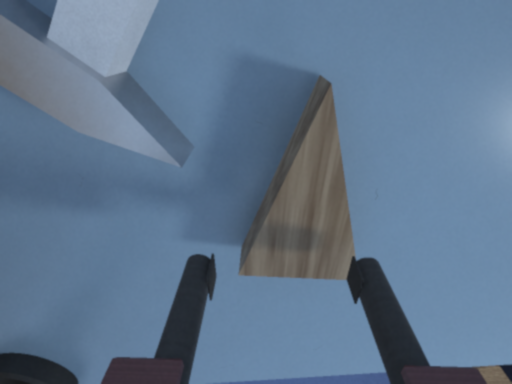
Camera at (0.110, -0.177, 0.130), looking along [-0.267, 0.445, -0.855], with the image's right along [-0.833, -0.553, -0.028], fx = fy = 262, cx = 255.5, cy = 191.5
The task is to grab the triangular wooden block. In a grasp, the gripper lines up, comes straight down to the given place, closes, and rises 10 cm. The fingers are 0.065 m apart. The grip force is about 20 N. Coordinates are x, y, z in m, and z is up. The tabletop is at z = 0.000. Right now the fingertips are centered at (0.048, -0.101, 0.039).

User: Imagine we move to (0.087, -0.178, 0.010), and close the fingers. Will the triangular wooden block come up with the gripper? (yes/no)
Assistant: yes

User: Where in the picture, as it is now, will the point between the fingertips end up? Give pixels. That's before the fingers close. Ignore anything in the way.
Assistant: (312, 66)

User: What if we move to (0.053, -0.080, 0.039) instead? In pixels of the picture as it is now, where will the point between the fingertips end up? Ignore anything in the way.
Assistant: (249, 285)

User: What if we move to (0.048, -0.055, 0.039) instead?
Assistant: (233, 313)

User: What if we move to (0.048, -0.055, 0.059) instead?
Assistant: (229, 350)
